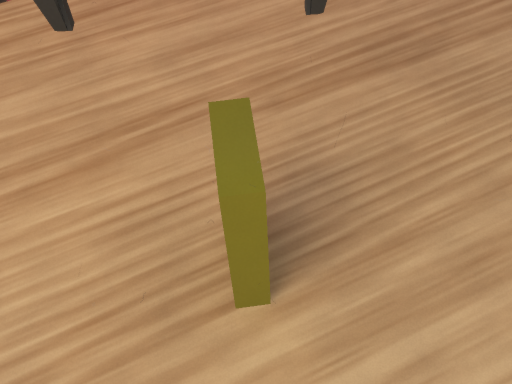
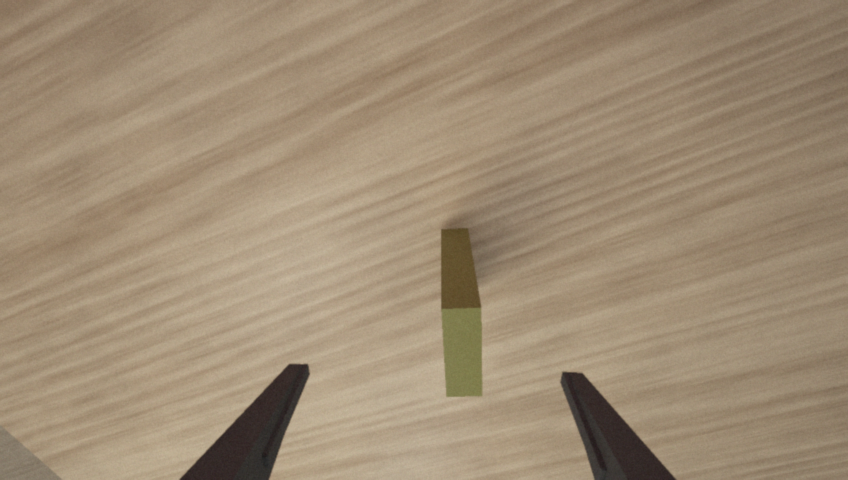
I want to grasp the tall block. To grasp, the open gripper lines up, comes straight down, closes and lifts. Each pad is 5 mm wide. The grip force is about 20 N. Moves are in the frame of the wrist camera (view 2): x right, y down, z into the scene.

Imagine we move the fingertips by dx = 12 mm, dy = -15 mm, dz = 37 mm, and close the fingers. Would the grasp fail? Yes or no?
No
